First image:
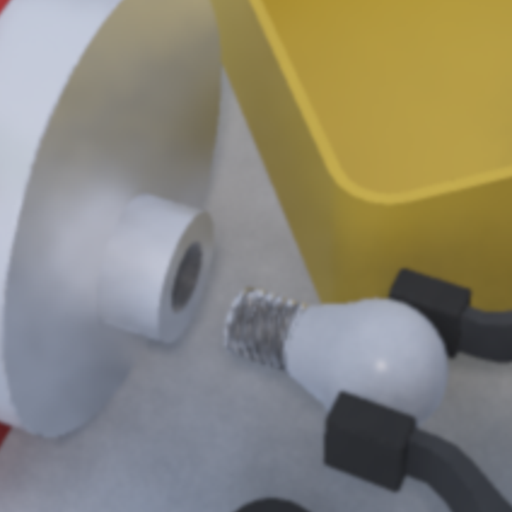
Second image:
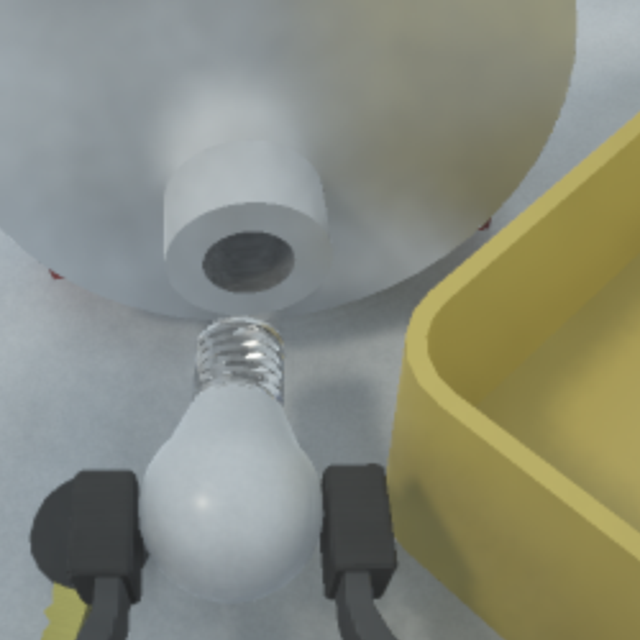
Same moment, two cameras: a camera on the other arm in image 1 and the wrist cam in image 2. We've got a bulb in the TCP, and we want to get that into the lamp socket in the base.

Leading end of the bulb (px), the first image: [240, 318]
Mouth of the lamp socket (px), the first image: [187, 277]
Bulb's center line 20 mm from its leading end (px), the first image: [332, 350]
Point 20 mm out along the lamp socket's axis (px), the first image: [281, 307]
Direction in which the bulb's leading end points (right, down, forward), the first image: [-0.85, -0.20, 0.49]
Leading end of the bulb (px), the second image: [241, 344]
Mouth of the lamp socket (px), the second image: [248, 264]
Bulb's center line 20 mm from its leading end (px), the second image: [234, 449]
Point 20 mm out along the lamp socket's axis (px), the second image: [257, 367]
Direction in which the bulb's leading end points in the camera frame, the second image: [0.05, -0.80, 0.60]
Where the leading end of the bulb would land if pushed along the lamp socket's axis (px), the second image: [236, 283]
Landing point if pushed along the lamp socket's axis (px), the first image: [183, 300]
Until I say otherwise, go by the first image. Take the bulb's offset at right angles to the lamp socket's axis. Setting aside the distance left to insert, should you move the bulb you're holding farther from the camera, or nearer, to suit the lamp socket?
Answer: Nearer
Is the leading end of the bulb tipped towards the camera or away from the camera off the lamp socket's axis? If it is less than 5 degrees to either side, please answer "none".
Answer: Away
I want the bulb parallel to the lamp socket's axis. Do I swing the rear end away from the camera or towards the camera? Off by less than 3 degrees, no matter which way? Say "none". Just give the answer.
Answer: Away
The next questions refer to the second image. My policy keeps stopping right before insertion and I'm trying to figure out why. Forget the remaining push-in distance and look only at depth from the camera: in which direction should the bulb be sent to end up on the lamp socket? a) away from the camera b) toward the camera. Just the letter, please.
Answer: b
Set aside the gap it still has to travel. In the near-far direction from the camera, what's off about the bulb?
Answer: It's too far from the camera.
